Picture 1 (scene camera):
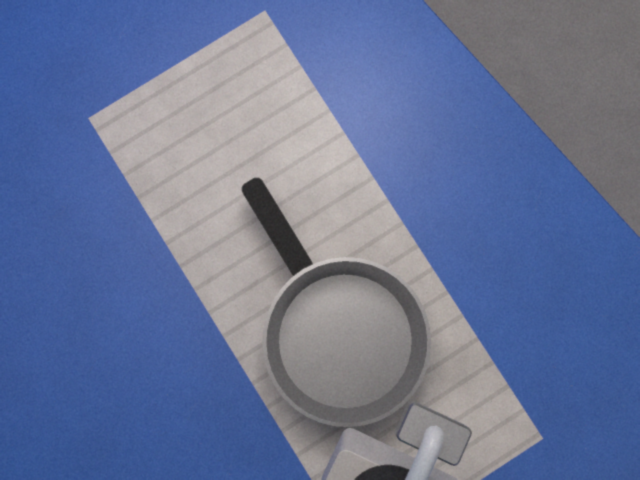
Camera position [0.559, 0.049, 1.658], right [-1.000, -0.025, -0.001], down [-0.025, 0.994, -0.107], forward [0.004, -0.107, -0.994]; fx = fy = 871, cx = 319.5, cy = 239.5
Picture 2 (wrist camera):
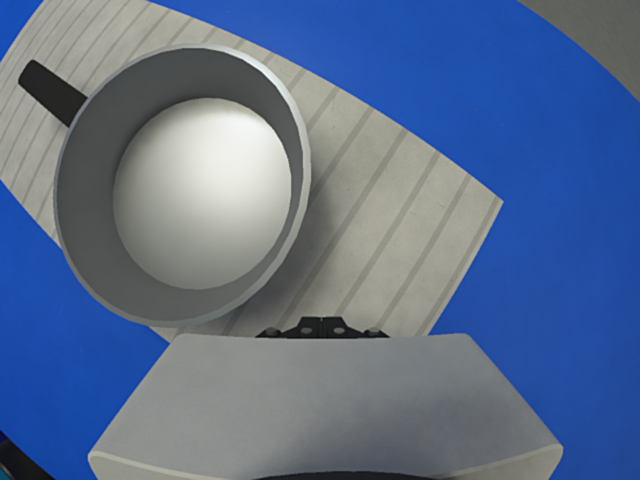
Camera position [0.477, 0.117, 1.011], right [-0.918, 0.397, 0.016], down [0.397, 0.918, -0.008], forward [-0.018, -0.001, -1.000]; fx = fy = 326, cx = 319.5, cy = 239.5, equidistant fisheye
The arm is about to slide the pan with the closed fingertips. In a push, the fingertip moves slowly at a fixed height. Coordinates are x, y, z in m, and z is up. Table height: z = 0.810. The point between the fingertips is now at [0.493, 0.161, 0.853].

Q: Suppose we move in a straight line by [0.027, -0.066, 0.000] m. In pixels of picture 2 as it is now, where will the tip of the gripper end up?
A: [219, 237]

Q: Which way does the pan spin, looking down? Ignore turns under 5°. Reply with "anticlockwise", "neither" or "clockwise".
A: neither
